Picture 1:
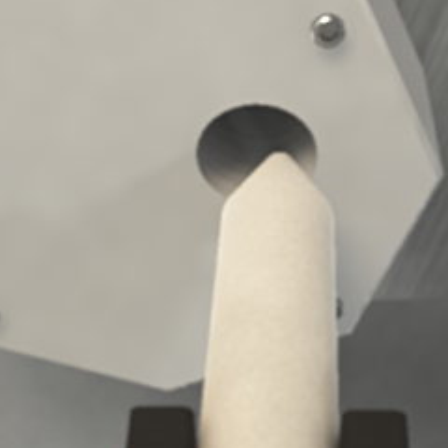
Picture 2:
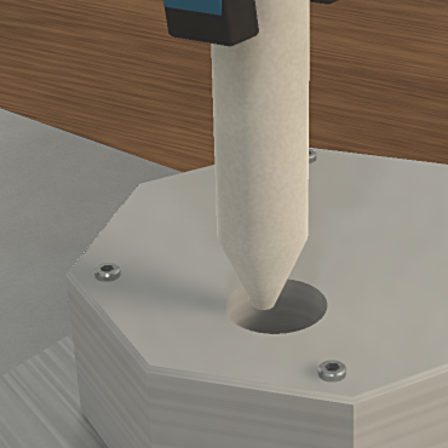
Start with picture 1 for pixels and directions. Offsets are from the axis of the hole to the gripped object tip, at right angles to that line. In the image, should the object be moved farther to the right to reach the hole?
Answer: No
